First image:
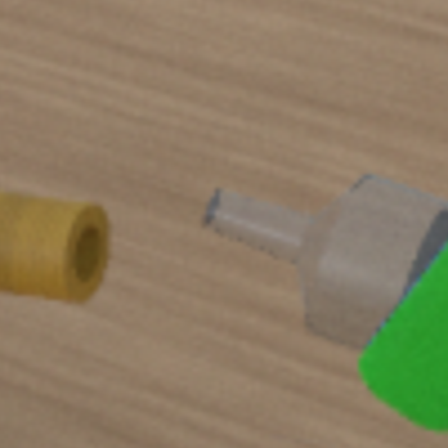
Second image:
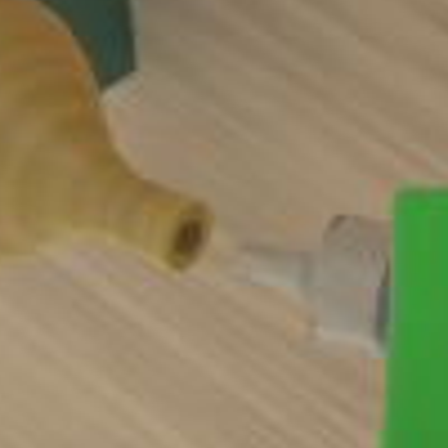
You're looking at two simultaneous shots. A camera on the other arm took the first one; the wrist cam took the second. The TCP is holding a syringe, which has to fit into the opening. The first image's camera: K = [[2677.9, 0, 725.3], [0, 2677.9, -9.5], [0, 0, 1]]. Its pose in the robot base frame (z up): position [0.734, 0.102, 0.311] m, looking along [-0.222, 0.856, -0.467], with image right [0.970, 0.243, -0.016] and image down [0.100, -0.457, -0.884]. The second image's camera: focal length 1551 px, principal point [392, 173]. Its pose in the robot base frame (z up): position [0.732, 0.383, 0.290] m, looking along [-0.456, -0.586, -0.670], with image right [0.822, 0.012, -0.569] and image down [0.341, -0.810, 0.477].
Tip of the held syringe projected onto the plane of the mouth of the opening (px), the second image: [166, 224]
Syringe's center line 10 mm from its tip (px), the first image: [323, 247]
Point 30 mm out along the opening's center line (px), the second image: [403, 339]
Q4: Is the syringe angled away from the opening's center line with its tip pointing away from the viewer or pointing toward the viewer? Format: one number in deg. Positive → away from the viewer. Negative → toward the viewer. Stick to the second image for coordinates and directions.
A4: -9.8
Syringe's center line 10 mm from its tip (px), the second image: [320, 275]
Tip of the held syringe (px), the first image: [212, 208]
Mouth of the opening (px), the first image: [87, 253]
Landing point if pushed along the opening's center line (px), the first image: [104, 194]
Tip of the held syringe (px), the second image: [235, 256]
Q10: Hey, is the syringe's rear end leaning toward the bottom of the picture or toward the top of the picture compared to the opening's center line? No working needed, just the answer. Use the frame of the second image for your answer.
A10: Up
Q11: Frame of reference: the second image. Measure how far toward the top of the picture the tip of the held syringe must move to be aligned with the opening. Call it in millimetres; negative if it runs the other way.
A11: -0.3
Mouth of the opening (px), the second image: [188, 237]
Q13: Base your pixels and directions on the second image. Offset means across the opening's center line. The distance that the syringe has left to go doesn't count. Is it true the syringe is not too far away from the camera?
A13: Yes
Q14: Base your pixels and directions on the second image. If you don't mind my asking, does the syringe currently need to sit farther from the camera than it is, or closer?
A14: farther
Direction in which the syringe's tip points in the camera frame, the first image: [-0.94, -0.32, 0.08]
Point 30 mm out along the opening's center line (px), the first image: [425, 298]
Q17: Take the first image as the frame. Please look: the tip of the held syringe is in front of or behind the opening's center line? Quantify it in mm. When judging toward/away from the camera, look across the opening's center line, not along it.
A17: 1.4 mm behind
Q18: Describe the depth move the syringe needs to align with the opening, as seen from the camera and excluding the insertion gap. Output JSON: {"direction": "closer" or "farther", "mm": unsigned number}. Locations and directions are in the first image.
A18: {"direction": "closer", "mm": 1.4}
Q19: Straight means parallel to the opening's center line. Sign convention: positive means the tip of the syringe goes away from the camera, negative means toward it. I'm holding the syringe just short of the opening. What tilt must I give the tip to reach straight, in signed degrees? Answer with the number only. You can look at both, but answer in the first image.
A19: 9.8
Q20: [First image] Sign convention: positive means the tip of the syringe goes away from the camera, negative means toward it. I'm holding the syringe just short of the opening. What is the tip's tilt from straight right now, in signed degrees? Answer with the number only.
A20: -9.8
